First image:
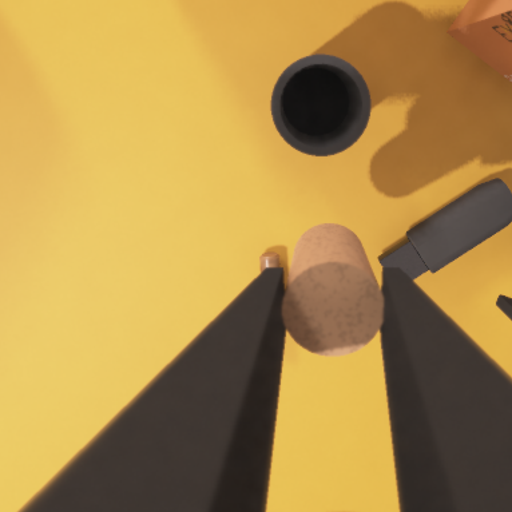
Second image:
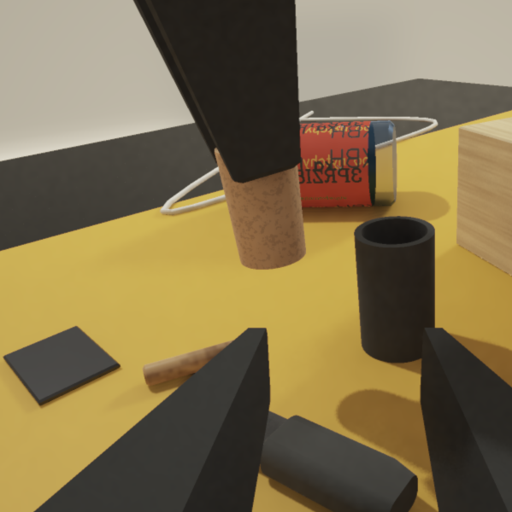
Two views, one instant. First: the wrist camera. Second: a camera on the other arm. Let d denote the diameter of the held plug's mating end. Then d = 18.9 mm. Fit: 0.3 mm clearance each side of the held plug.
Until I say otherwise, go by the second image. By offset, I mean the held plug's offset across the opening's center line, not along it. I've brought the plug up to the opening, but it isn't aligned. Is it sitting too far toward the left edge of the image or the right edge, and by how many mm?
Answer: The left edge, 34.5 mm
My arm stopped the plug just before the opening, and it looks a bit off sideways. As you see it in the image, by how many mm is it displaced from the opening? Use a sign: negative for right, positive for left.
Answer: +34.5 mm
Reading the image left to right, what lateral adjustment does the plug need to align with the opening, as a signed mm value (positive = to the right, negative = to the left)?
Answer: +34.5 mm
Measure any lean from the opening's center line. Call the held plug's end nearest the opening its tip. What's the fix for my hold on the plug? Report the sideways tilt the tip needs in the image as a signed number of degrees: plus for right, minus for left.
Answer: -2°
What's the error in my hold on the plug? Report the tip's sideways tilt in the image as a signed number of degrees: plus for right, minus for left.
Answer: 2°
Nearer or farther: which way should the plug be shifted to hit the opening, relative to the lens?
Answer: Farther
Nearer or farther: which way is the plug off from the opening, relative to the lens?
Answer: Nearer
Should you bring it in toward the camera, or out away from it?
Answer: Out away from it
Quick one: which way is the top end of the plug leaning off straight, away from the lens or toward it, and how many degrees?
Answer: Away from the lens, 2°
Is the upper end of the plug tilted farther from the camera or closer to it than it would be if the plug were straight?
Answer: farther
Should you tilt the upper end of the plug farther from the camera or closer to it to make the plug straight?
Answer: closer
